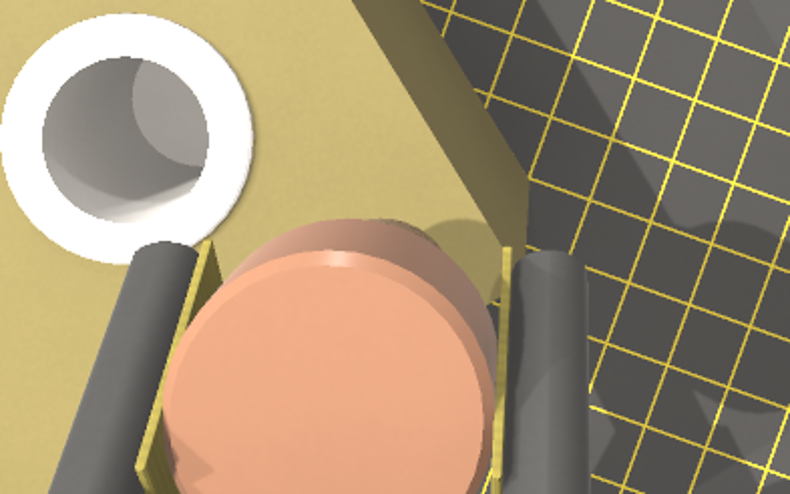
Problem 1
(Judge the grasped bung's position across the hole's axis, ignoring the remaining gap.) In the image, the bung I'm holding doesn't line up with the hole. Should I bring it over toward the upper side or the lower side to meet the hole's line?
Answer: upper

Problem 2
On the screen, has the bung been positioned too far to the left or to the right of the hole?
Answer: It has been positioned too far to the right.
